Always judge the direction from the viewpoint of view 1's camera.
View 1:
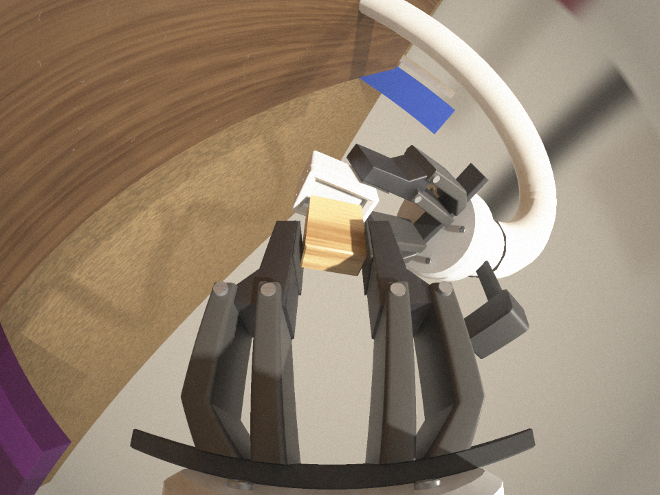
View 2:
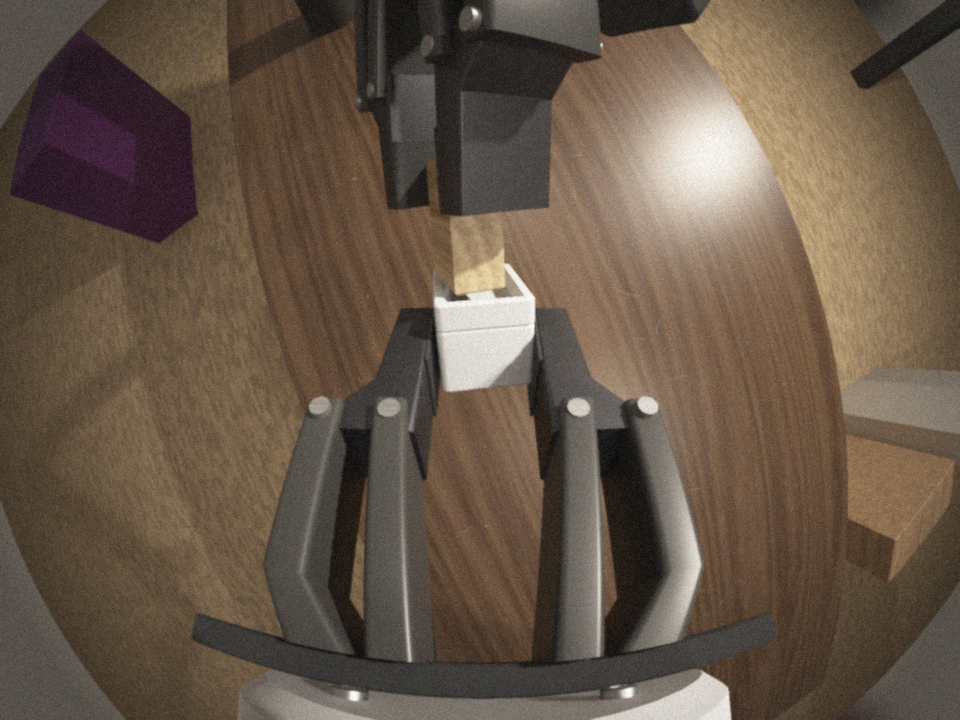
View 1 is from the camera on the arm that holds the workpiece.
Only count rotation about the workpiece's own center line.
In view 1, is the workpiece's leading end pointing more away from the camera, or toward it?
Away
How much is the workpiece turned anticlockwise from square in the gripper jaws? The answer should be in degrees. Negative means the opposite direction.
-14
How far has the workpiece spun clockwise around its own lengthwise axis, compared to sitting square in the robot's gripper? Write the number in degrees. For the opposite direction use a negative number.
14
